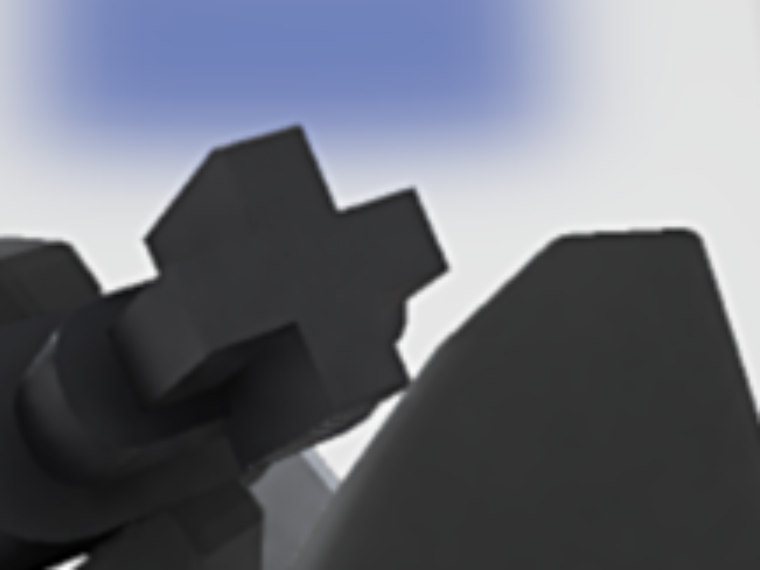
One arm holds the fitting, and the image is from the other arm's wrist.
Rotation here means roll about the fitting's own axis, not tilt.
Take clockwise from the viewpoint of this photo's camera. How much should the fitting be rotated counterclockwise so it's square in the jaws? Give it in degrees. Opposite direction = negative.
11

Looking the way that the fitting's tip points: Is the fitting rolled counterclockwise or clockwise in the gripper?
Counterclockwise

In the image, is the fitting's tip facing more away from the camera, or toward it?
Toward

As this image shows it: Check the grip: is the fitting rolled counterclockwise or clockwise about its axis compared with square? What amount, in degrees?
Clockwise, 11°

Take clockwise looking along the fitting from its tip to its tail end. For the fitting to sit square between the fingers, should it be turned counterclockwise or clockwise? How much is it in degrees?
Counterclockwise, 11°
